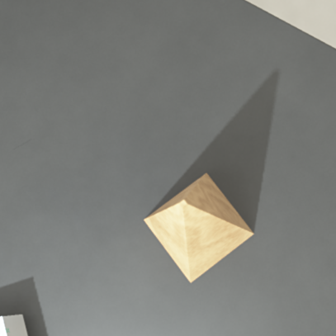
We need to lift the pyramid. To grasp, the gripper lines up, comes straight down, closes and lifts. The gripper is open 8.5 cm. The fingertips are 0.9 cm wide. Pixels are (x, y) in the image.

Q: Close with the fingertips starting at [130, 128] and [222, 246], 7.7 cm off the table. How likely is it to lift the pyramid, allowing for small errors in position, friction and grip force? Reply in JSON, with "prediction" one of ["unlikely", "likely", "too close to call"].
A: {"prediction": "likely"}
